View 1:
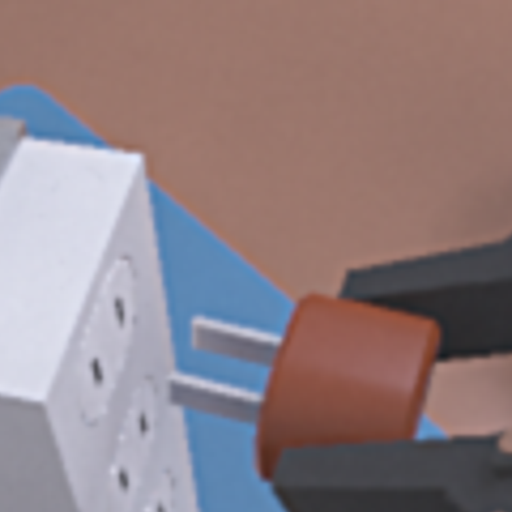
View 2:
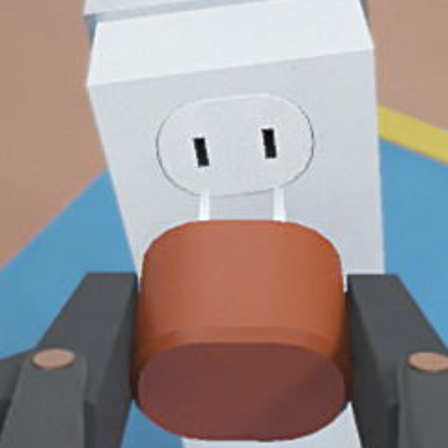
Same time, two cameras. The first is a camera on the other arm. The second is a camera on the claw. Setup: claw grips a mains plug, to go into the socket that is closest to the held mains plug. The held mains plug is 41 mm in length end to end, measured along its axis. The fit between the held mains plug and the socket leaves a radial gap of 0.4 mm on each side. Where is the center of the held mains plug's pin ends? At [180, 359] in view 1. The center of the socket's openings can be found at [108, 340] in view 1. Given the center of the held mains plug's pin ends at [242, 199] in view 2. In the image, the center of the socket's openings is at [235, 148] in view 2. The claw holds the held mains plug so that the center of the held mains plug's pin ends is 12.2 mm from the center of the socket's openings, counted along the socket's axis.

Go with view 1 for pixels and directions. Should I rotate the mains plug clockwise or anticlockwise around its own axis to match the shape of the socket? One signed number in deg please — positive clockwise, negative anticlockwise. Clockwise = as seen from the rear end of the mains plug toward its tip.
-7
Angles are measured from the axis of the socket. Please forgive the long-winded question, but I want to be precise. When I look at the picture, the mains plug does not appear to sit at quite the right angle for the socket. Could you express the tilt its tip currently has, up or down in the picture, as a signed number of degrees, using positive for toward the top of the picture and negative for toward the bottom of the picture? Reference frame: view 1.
+3°
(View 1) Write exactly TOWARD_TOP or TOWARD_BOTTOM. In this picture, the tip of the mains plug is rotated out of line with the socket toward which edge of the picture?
TOWARD_TOP
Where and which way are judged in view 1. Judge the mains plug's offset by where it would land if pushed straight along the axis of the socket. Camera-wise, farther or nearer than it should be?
Farther
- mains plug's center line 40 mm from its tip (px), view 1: [415, 417]
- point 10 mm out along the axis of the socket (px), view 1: [165, 351]
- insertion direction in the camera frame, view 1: [-0.96, -0.18, 0.23]
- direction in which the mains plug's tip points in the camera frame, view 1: [-0.94, -0.23, 0.23]
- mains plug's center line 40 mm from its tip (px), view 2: [241, 391]
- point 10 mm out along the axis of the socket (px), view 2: [237, 182]
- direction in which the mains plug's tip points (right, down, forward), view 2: [0.02, -0.62, 0.78]
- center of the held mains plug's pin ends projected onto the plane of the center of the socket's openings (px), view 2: [239, 156]
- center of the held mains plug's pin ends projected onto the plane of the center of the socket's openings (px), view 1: [111, 346]
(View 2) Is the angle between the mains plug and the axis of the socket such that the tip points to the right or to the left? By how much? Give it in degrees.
right, 3°
